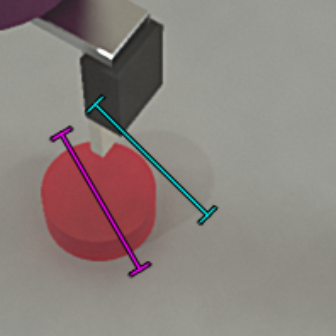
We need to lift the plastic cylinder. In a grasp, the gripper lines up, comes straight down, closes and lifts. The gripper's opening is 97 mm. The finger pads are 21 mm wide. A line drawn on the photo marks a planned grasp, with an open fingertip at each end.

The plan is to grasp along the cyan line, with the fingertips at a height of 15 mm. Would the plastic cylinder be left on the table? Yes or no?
Yes
